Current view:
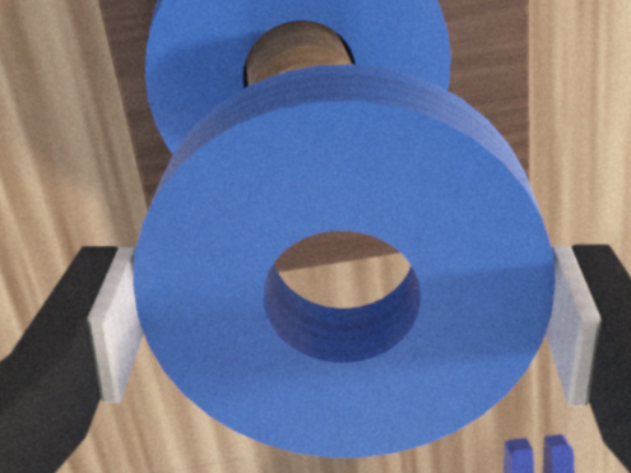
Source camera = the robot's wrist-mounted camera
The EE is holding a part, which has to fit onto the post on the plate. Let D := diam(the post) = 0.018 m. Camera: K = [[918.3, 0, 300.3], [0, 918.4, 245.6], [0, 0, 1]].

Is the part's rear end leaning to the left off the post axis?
Yes
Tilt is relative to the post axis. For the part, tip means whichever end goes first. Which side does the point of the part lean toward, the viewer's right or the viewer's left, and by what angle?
The viewer's right, 8°
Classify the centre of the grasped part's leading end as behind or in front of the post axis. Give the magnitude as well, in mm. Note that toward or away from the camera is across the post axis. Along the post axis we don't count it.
11 mm behind
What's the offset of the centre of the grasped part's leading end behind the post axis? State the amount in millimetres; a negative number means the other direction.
11
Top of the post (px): (308, 104)
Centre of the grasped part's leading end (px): (342, 248)
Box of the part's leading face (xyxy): [153, 63, 534, 398]
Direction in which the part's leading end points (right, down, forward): [0.05, -0.49, 0.87]
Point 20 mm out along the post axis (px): (322, 153)
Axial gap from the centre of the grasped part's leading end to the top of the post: 29 mm
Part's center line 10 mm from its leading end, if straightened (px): (352, 285)
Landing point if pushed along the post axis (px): (318, 163)
